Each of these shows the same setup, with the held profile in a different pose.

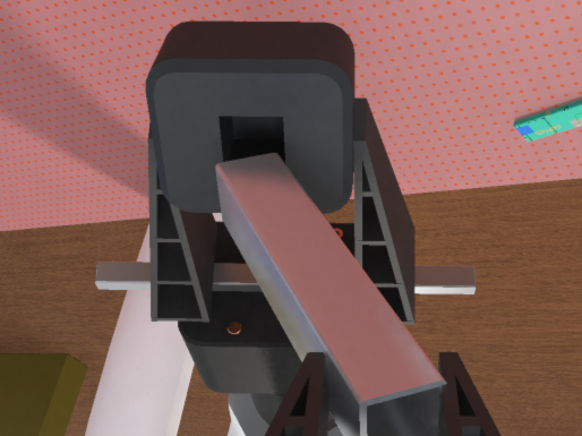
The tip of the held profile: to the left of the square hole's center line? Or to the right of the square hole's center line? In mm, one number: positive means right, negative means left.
1
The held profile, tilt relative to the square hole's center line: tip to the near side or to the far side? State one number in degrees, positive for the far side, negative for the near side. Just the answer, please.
7.8
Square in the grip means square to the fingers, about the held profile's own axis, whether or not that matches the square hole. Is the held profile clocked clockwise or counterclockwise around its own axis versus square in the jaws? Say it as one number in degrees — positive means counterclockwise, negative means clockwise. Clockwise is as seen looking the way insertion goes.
0.2
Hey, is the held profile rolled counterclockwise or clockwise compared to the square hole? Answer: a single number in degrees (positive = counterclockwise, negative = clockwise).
1.2
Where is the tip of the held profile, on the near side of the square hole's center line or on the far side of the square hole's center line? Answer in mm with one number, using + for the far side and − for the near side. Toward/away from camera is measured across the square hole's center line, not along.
1
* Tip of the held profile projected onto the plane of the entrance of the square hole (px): [257, 152]

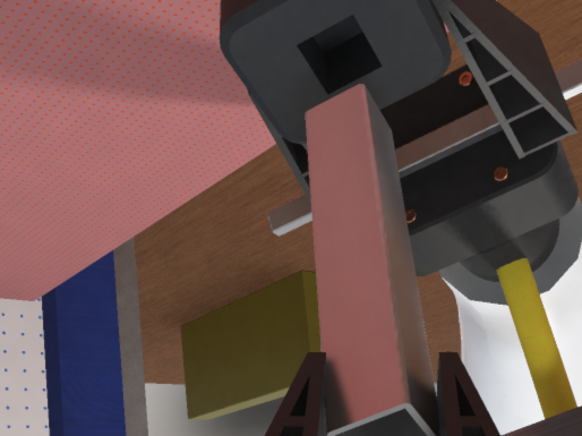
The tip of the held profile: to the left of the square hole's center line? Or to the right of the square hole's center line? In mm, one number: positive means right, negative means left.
0
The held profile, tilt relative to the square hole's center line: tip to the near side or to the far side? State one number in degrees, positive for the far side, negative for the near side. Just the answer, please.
-0.1
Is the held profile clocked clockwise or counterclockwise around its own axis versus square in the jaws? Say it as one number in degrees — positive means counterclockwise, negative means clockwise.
26.6
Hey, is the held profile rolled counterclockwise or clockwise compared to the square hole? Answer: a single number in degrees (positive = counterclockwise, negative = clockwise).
0.0
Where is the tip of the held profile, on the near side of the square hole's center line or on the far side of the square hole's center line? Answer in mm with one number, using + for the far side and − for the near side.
0
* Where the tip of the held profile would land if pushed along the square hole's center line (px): [340, 55]

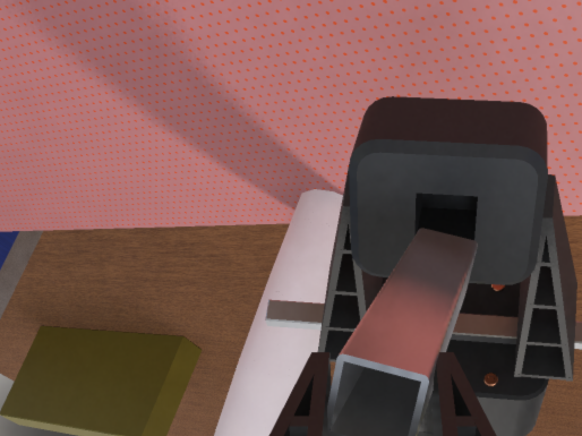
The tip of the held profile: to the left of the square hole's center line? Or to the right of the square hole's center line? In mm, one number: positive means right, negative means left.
1
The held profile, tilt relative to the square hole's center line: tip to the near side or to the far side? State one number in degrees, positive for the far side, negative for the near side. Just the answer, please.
18.0
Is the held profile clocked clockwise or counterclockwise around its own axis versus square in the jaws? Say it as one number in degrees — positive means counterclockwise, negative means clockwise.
-11.8
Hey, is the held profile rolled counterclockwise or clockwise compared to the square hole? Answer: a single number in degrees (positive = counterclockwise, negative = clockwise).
-9.0
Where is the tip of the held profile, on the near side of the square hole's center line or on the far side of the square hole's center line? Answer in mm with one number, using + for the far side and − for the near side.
3
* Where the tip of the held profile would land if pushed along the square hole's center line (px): [446, 232]

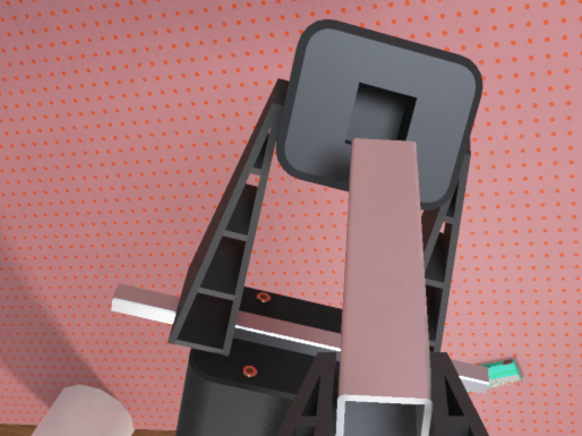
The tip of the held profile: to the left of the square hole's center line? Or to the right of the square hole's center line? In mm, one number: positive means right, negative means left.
-2
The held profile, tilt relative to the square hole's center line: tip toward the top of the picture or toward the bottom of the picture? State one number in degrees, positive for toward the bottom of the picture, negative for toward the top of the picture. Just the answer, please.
-22.0
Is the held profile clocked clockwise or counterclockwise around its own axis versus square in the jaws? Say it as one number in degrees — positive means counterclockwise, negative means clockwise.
-3.9
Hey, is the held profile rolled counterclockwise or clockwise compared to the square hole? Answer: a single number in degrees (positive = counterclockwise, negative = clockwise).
12.1
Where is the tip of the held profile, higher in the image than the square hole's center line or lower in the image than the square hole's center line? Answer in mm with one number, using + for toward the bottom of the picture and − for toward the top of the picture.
10
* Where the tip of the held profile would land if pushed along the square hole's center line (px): [371, 159]

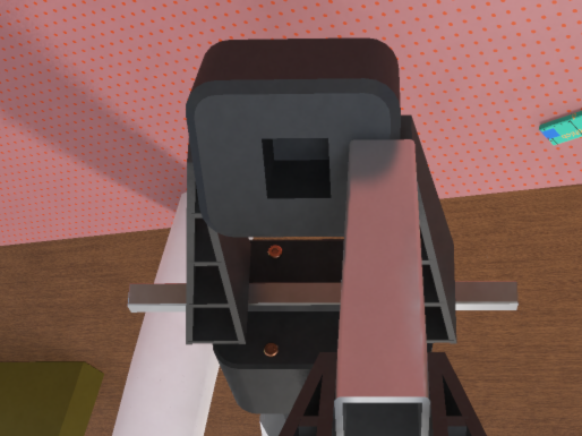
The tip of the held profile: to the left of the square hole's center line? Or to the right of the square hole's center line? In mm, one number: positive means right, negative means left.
20
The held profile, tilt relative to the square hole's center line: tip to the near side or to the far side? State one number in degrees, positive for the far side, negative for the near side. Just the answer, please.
0.0
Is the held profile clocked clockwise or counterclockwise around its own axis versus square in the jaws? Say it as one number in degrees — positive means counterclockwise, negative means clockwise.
0.0
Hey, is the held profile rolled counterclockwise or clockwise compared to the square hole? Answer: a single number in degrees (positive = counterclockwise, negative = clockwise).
-0.1
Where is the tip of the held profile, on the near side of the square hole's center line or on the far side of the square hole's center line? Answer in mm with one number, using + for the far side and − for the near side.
-2
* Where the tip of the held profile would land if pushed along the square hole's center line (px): [382, 166]

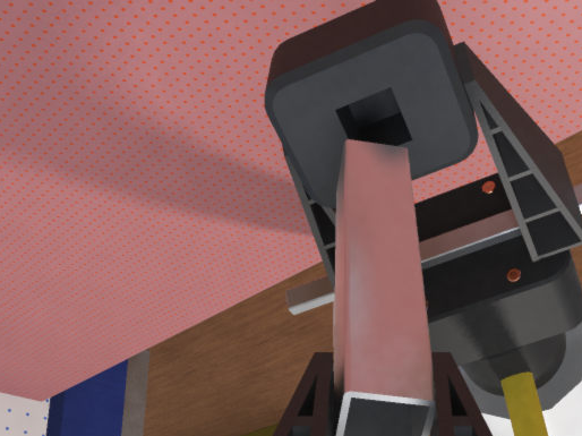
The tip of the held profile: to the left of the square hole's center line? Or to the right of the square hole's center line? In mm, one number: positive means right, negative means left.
-1
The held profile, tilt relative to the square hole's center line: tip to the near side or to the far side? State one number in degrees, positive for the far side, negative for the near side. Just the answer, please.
0.3
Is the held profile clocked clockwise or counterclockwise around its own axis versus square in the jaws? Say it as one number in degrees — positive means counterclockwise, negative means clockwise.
-10.0
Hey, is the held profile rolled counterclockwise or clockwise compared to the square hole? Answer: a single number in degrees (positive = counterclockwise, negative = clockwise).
-32.0
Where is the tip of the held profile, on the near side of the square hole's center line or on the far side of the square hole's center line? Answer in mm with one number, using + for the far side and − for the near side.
-2
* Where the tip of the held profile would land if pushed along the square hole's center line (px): [371, 119]
